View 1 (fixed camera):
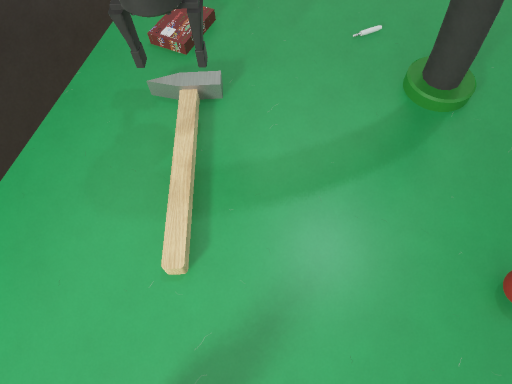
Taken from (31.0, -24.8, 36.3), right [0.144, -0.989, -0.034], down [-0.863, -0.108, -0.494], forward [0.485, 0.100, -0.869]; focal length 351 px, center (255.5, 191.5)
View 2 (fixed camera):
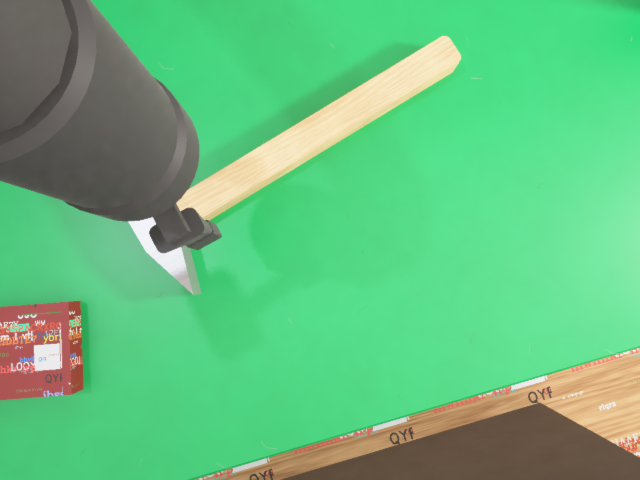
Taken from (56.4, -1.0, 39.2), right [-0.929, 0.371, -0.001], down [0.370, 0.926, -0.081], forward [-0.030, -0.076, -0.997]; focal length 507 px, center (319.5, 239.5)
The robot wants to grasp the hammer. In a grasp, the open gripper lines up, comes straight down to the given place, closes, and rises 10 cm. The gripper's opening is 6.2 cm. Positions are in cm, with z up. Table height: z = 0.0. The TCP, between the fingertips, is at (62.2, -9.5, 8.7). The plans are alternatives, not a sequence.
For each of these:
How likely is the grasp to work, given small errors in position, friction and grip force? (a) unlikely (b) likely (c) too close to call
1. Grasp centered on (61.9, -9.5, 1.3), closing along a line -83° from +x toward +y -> b
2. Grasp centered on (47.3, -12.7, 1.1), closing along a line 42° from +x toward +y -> a
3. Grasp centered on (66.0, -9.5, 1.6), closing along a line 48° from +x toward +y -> b
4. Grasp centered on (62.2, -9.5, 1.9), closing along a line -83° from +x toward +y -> c
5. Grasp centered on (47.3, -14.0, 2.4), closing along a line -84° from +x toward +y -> a
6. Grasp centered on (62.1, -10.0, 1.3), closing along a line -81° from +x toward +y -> b
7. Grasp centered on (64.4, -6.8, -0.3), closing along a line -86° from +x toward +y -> a
